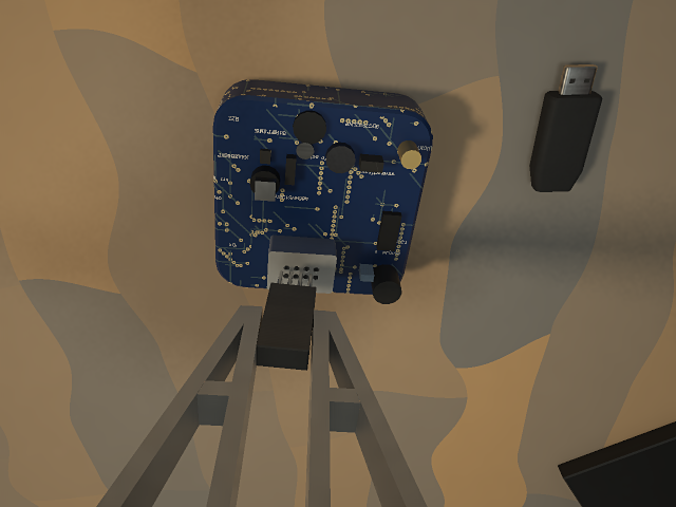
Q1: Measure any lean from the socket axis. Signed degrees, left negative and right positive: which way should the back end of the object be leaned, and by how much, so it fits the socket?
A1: +5°
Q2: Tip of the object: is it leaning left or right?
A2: Right.
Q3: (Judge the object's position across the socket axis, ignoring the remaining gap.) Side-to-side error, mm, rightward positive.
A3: -1.4 mm
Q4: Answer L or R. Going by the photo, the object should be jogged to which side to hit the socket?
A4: R
